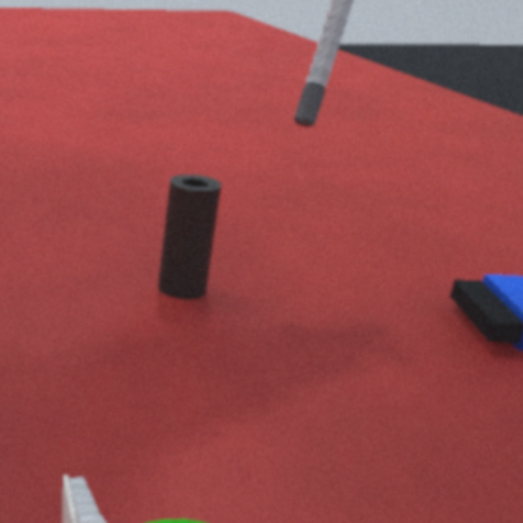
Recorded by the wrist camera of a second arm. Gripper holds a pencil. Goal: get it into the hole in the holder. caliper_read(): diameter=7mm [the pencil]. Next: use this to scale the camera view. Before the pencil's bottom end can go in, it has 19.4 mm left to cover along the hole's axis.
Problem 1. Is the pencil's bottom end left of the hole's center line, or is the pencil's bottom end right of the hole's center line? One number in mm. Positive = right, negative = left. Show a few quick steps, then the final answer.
Bottom at (303, 124), hole at (195, 182)
Gap along the axis ≈ 19.4 mm
Pushed straight in, it lands at (292, 182)
Its miss has a component of 96.1 px right
Scale that way ≈ 3.08 px/mm
Offset = 96.1 / 3.08 = 31.2 mm
Answer: 31.2
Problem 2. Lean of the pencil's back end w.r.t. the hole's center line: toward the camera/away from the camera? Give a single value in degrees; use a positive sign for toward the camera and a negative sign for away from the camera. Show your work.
If it were straight, the pencil would be seen about 77° from end-on
It's seen about 103° from end-on
Its back end leans 103 - 77 = 26° away from the camera, so its bottom points toward the camera
Answer: -26
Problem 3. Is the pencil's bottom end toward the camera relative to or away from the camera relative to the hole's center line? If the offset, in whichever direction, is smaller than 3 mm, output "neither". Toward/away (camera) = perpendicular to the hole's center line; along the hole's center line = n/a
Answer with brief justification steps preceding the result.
Bottom at (303, 124), hole at (195, 182)
Gap along the axis ≈ 19.4 mm
Pushed straight in, it lands at (292, 182)
Its miss has a component of 11.6 px away from the camera
Scale that way ≈ 0.91 px/mm
Offset = 11.6 / 0.91 = 12.7 mm
Answer: away
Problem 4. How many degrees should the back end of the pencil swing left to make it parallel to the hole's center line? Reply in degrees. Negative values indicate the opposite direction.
8
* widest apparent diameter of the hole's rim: 27 px
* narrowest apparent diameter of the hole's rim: 8 px
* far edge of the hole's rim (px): (196, 178)
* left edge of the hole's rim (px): (182, 180)
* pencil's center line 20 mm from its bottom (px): (322, 64)
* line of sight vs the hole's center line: 72°
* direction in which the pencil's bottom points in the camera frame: [-0.29, 0.96, 0.07]
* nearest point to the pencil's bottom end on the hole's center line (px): (203, 123)
